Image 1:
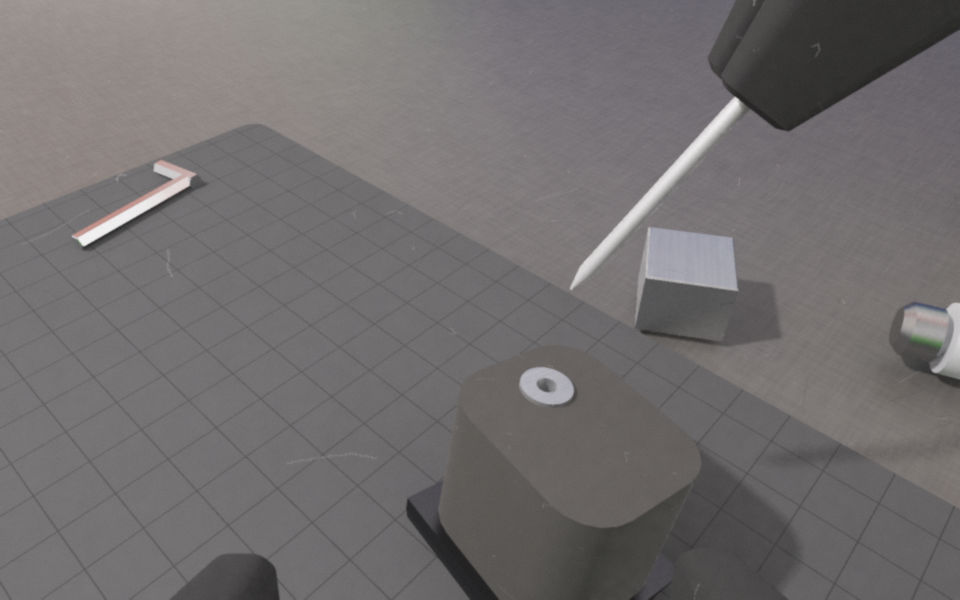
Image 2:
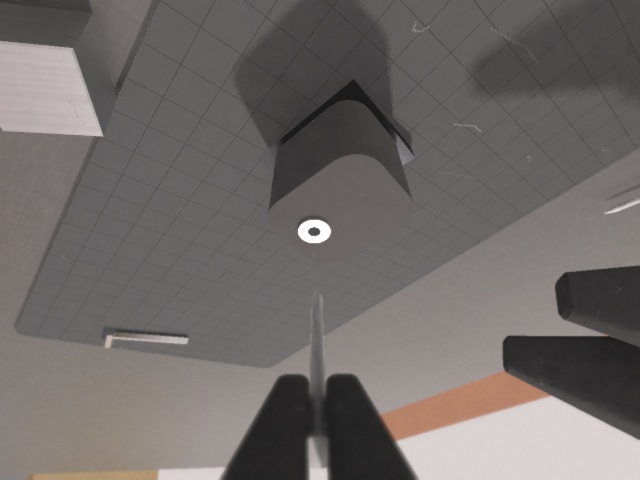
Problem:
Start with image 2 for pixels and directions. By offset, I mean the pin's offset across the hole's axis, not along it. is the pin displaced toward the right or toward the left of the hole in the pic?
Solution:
toward the right

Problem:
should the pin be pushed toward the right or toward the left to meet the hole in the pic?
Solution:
toward the left

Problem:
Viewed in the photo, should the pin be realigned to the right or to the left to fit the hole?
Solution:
Left

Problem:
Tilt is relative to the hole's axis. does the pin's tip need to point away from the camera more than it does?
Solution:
no

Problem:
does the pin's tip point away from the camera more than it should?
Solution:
yes

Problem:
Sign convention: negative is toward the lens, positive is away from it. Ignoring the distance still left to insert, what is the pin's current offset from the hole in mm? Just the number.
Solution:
0.6

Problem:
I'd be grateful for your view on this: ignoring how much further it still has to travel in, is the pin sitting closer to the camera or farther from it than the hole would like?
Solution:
farther
